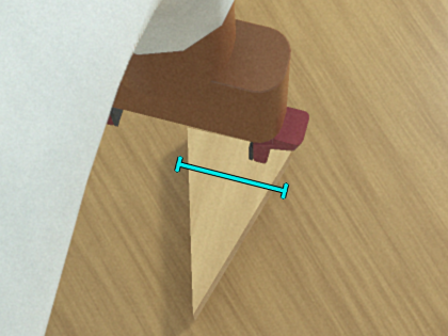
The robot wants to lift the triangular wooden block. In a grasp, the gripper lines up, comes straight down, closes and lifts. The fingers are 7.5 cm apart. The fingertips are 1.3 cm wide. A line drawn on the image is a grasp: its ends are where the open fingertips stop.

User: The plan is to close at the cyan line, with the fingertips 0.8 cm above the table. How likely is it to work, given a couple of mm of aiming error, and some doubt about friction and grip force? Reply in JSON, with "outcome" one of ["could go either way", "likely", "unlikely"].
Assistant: {"outcome": "likely"}
